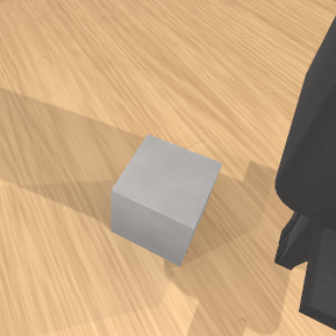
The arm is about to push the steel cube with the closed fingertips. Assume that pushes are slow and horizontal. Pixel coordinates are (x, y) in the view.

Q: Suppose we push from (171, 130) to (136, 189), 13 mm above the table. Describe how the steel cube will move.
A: It slides, and turns counterclockwise by about 45° (seen from above).
